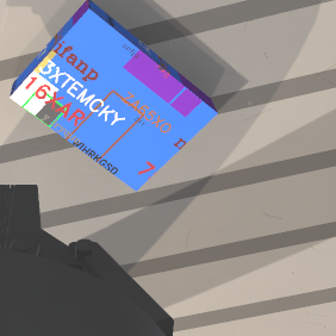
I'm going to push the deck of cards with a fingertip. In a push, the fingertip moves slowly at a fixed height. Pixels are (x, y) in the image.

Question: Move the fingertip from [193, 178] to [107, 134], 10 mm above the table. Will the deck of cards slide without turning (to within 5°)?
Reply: No
